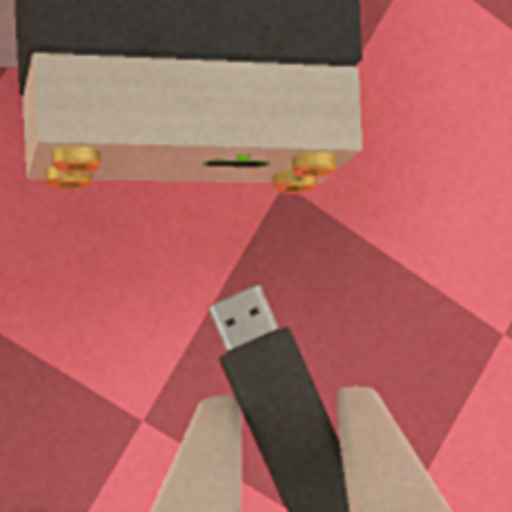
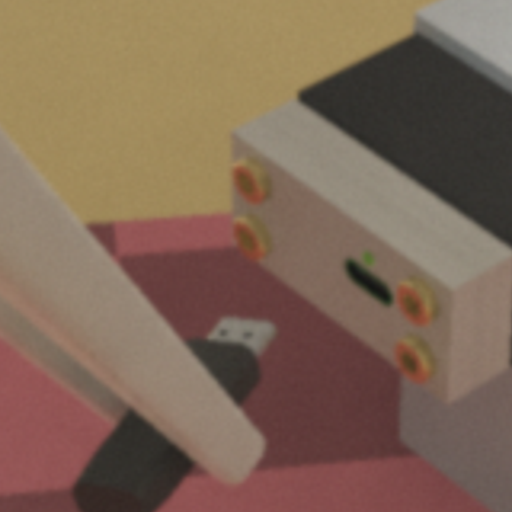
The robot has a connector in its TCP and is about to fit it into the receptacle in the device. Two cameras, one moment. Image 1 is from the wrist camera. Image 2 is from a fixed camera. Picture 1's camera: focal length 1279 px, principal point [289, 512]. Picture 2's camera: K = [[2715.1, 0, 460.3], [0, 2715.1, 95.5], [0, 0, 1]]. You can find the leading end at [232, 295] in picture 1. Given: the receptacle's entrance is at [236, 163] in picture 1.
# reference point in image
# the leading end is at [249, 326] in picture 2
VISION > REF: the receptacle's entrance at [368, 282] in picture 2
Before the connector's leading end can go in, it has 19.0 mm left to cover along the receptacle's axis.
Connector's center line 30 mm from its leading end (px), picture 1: [318, 488]
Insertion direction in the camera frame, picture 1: [-0.05, -1.00, -0.03]
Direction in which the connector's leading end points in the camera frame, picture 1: [-0.40, -0.91, -0.13]
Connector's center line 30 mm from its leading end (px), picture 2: [133, 473]
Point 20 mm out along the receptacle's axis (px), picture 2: [253, 347]
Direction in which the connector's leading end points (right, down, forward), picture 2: [0.41, -0.53, 0.74]
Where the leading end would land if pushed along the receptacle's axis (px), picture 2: [359, 264]
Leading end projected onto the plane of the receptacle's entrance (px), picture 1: [226, 160]

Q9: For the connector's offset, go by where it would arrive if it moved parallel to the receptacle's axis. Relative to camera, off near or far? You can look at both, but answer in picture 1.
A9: Near

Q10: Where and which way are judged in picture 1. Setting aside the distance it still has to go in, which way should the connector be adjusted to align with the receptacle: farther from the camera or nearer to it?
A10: Farther

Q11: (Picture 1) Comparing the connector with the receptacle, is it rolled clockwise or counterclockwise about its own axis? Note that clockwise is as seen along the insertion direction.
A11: Counterclockwise

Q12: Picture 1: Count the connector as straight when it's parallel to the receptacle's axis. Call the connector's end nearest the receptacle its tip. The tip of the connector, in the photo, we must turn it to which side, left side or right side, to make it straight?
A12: right

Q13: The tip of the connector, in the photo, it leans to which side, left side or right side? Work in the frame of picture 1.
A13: left

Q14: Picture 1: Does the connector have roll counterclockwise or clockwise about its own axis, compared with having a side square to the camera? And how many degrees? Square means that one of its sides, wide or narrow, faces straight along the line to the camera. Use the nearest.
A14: 0°

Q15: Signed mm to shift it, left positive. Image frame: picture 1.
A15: -1.4 mm

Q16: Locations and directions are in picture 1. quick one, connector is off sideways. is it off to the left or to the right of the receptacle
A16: to the left

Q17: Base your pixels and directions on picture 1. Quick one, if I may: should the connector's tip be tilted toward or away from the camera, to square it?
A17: Away
